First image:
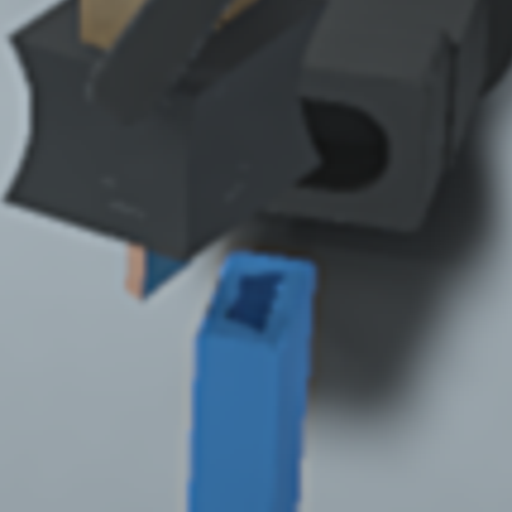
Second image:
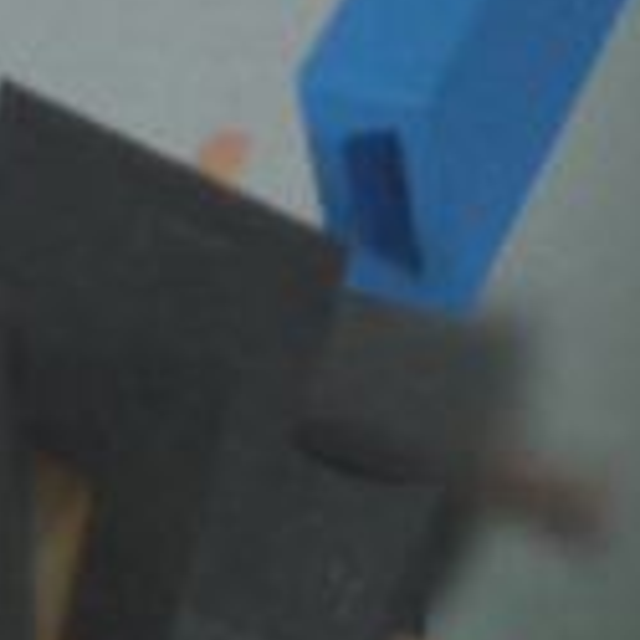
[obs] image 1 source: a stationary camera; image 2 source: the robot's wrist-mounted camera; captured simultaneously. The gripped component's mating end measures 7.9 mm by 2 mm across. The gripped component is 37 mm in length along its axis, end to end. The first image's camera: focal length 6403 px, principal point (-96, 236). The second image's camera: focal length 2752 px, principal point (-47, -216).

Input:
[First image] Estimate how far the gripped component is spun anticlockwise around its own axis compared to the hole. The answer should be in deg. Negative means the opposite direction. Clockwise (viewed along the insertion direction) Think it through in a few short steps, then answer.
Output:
Across its tip, its midline runs from (145, 276) to (167, 283)
Matched to the hole, that would run from (143, 278) to (169, 281)
So it's rolled about 19° clockwise
Answer: -19

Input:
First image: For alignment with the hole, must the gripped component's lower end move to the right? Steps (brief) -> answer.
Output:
Tip at (156, 280), hole at (254, 298)
Gap along the axis ≈ 0.5 mm
Pushed straight in, it lands at (156, 285)
Its miss has a component of 99.1 px to the left
Scale that way ≈ 12.98 px/mm
Offset = 99.1 / 12.98 = 7.6 mm
Answer: Yes

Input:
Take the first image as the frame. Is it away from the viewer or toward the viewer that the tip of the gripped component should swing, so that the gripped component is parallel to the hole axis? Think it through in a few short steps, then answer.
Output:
If it were straight, the gripped component would be seen about 60° from end-on
It's seen about 61° from end-on
Its back end leans 61 - 60 = 1° away from the viewer, so its tip points toward the viewer
Answer: Away

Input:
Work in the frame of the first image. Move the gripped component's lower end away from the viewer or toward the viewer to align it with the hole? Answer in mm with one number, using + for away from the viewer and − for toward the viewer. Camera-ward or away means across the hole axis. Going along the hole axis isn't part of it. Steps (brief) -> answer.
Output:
The first image: tip at (156, 280), hole at (254, 298)
The second image: tip at (221, 178), hole at (379, 201)
Let g be the gap along the axis, d the offset away from the first image's camera, and s the offset to the right in the first image
s ≈ -7.6 mm
In the first image it looks 1.0 mm out along the axis: 0.86 g + 0.51 d = 1.0
In the second image it looks 2.7 mm out along the axis: 0.78 g - 0.5 d - 0.38 s = 2.7
Solving: g = 0.5 mm, d = 1.1 mm
Answer: -1.1
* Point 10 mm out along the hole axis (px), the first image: (260, 184)
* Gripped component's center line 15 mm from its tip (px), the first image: (165, 105)
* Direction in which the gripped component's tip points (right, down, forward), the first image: [-0.03, 0.88, 0.48]
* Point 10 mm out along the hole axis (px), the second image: (290, 361)
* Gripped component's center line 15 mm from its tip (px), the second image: (73, 408)
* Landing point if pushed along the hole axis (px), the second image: (226, 171)

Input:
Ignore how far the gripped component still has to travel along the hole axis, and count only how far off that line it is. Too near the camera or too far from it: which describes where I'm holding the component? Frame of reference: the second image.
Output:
Too far from it.

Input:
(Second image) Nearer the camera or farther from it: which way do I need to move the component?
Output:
Nearer the camera.
